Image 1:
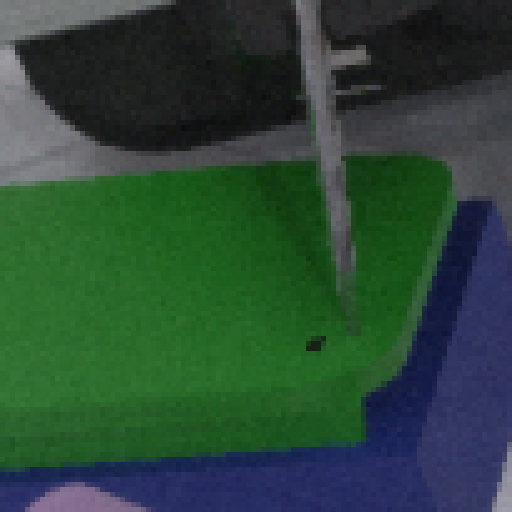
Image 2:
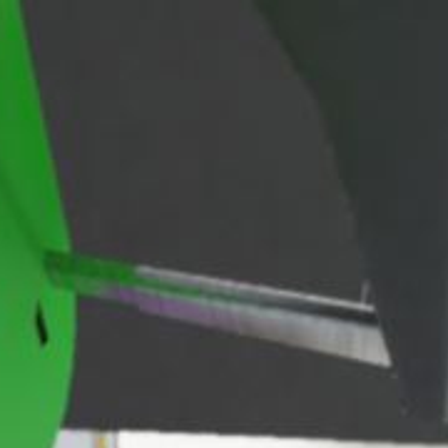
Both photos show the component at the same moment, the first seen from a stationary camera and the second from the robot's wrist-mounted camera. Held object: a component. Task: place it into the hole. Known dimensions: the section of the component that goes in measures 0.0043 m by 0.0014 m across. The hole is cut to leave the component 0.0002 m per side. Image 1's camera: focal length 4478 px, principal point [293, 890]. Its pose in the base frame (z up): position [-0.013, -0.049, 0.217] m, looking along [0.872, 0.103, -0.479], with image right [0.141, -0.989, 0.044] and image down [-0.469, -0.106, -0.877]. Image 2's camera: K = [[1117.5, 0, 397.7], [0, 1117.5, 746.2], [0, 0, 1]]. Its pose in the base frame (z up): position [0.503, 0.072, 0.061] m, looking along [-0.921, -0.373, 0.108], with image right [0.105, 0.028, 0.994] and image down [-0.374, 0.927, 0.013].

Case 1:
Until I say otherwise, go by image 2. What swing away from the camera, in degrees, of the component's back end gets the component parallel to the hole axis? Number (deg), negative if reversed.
0

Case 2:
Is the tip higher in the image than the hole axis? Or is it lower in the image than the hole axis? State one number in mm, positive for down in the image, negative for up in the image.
-4.5

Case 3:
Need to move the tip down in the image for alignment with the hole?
Yes
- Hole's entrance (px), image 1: [315, 345]
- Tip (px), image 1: [353, 332]
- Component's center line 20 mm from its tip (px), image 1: [328, 151]
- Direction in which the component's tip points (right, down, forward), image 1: [0.14, 0.88, 0.45]
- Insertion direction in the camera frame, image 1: [0.14, 0.88, 0.45]
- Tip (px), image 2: [49, 270]
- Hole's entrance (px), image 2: [41, 327]
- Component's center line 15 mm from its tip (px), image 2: [228, 306]
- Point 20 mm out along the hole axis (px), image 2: [276, 373]
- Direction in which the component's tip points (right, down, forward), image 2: [-0.98, -0.18, -0.04]
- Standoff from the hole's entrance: 0.1 mm
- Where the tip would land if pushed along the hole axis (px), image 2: [47, 270]
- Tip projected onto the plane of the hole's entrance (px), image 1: [353, 333]
